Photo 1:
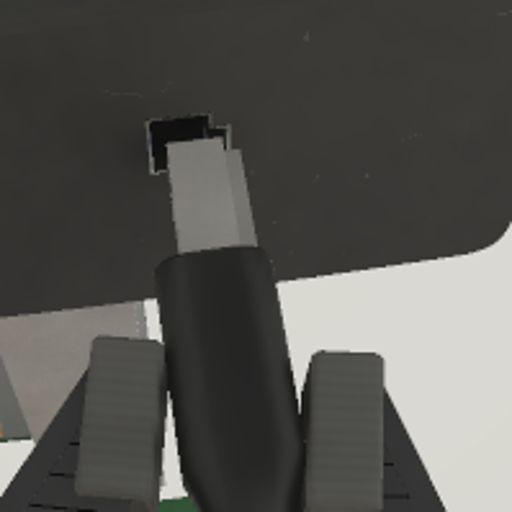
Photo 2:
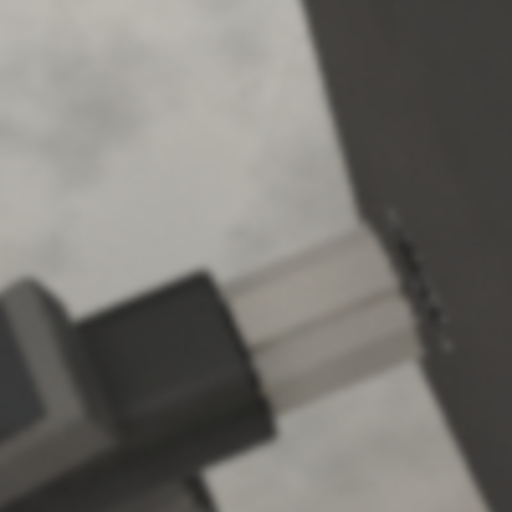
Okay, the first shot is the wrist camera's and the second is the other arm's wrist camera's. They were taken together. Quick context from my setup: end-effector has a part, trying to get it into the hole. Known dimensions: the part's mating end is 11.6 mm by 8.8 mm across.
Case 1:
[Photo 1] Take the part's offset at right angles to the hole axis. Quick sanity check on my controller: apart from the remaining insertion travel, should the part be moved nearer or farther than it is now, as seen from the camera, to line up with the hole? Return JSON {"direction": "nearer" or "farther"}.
{"direction": "nearer"}

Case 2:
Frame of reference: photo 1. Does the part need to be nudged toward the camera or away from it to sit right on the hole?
Toward it

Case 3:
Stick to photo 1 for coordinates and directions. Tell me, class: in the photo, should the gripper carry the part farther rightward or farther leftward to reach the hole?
It should carry it farther leftward.
